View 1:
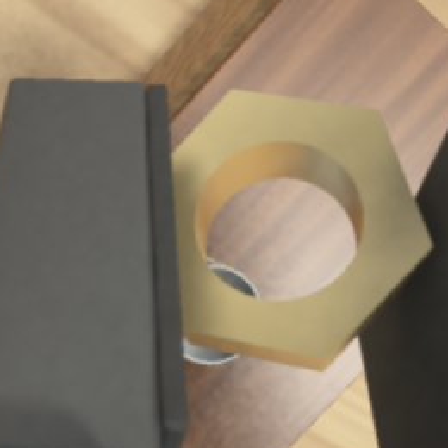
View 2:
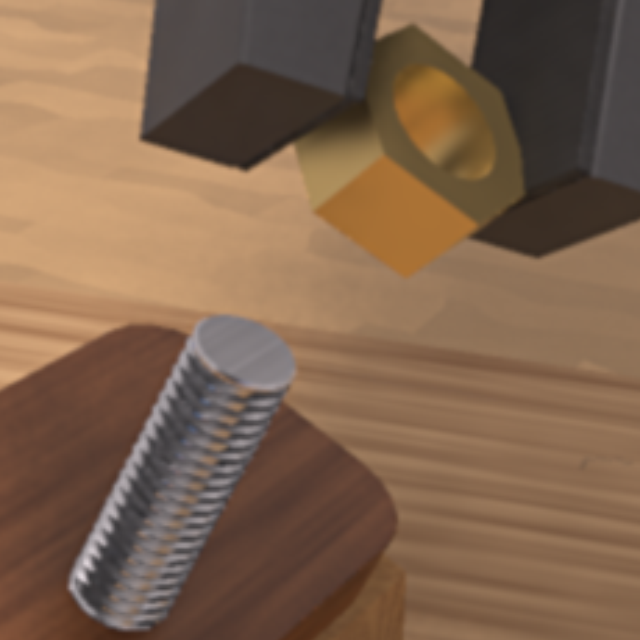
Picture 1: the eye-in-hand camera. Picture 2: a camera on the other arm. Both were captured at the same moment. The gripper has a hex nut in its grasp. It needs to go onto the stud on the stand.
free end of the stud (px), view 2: [246, 349]
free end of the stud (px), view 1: [212, 314]
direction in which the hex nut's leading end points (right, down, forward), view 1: [0.26, 0.16, 0.95]

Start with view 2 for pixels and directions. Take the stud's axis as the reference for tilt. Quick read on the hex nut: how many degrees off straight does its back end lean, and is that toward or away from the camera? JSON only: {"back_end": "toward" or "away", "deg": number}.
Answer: {"back_end": "toward", "deg": 9.5}
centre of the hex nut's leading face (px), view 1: [279, 248]
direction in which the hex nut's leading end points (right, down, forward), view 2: [-0.70, 0.51, 0.51]
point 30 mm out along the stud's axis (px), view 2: [390, 72]

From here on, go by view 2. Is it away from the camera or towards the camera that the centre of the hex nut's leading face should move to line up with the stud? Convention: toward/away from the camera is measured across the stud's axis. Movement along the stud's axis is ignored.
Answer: away
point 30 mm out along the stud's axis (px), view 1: [286, 371]
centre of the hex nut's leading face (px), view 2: [373, 178]
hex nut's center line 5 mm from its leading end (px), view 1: [278, 232]

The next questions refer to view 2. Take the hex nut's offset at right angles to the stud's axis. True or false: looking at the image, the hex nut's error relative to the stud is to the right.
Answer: True
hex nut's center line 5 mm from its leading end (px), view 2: [415, 145]

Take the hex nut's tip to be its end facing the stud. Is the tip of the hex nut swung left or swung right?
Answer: It's swung left.

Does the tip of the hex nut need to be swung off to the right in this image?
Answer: Yes.
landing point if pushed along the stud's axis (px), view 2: [251, 408]
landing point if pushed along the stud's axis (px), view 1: [219, 232]

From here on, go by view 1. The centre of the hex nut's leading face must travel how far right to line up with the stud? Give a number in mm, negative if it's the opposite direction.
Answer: 0

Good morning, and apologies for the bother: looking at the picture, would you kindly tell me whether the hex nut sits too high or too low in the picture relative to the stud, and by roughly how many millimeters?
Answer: Too high, by 8 mm

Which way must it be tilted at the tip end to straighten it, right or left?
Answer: left

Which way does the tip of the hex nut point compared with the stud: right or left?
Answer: Right
